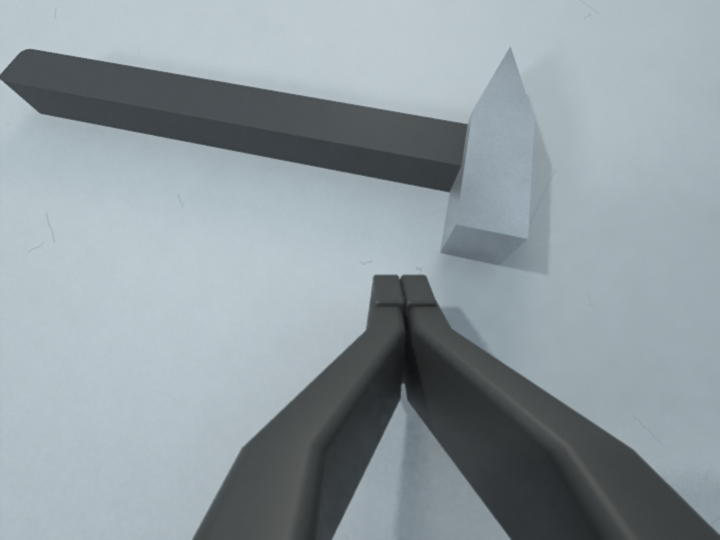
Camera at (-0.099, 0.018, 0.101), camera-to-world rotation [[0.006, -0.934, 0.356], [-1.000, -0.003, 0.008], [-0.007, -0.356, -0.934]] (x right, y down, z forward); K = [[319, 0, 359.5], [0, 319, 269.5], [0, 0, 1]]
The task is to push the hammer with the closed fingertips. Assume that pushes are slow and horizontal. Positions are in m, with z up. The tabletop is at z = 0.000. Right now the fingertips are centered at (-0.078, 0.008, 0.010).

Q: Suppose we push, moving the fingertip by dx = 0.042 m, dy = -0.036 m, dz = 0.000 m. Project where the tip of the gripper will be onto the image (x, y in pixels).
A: (499, 191)

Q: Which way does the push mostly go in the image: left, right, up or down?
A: up

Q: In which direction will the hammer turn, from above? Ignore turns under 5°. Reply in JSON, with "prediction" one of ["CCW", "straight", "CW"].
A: {"prediction": "CCW"}

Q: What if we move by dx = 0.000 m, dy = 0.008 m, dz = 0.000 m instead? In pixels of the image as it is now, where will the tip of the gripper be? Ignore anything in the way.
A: (370, 314)

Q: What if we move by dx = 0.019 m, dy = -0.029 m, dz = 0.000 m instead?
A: (490, 254)

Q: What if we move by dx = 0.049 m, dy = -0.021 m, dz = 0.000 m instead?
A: (455, 173)
